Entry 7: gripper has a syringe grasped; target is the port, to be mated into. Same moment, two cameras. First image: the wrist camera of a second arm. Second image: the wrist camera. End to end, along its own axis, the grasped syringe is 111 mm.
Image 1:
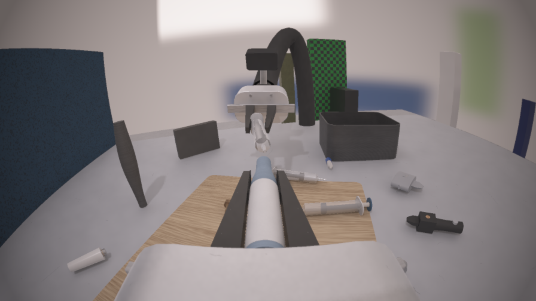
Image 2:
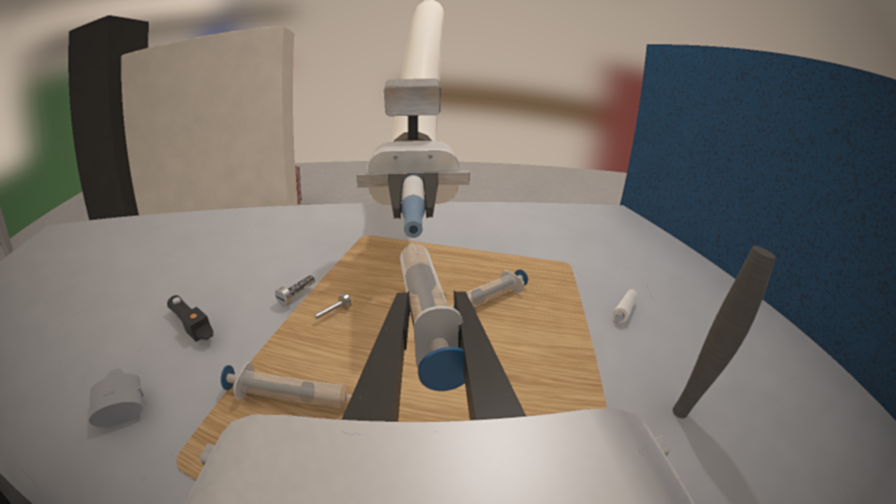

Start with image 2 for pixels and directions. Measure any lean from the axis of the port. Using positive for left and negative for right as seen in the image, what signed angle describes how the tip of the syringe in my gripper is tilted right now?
6.0°

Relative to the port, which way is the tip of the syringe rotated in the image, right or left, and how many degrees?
Left, 6.0 degrees

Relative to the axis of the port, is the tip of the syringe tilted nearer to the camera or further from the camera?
Further

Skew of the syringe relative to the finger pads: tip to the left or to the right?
Left

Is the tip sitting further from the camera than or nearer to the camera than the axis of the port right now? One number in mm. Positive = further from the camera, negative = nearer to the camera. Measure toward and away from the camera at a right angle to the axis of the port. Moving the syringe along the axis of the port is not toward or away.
-0.5
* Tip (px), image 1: (264, 151)
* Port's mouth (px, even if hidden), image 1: (263, 162)
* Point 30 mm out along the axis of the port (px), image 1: (263, 150)
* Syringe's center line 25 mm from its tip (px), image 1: (262, 142)
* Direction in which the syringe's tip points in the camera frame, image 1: [0.13, 0.39, -0.91]
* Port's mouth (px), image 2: (413, 229)
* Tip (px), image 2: (411, 245)
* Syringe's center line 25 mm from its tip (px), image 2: (416, 263)
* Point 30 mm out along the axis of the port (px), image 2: (413, 249)
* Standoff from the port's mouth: 25.3 mm
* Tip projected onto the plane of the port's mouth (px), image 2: (411, 228)
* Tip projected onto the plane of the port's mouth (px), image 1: (265, 162)

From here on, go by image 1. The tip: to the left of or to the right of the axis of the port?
Right

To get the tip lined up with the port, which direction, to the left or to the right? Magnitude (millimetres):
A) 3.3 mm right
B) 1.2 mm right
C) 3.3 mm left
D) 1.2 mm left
D
